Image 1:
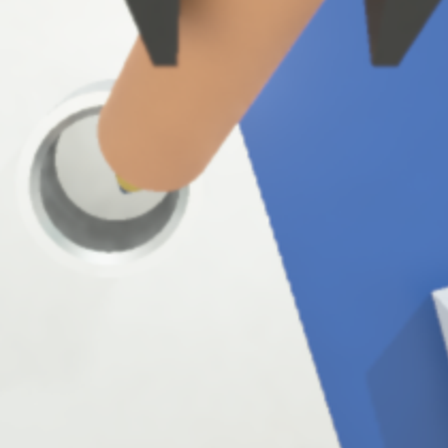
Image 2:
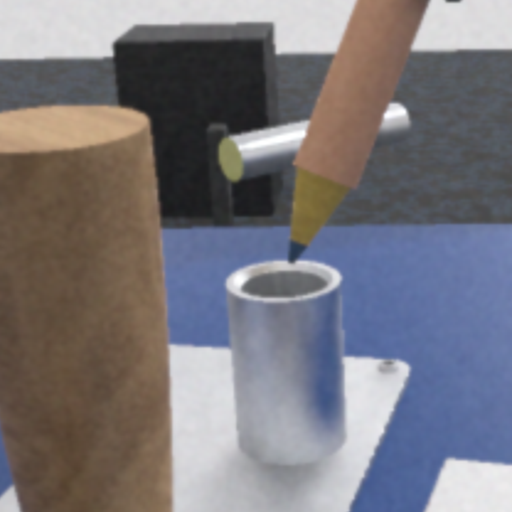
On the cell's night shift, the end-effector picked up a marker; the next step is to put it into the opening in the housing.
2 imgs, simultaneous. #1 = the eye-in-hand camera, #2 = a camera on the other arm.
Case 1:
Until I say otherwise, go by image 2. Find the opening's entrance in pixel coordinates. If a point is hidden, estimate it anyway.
(283, 280)
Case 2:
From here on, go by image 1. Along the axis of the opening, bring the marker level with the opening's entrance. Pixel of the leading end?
(125, 185)
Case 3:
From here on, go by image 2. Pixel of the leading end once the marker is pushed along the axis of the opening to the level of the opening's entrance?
(291, 281)
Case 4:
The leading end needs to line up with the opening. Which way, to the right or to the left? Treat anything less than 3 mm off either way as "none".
none
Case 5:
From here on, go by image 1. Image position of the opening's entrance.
(109, 184)
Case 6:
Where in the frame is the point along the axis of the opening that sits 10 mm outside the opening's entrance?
(107, 193)
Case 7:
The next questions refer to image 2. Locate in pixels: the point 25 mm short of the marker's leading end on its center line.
(333, 153)
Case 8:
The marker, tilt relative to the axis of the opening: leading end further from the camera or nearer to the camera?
nearer
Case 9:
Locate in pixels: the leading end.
(290, 263)
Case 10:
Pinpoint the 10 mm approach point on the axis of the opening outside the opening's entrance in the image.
(281, 236)
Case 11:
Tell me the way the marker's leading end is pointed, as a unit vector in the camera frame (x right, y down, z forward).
[-0.37, 0.92, 0.11]
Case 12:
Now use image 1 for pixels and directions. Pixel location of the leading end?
(125, 188)
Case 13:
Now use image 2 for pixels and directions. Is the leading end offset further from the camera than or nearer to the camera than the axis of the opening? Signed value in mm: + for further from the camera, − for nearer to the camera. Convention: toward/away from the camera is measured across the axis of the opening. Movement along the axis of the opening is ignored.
-1.2
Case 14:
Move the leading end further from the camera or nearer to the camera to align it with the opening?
further
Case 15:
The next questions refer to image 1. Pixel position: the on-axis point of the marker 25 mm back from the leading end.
(165, 118)
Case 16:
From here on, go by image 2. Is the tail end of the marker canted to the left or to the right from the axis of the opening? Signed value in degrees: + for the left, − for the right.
-24
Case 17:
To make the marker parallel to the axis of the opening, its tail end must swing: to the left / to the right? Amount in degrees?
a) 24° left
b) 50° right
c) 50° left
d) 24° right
a
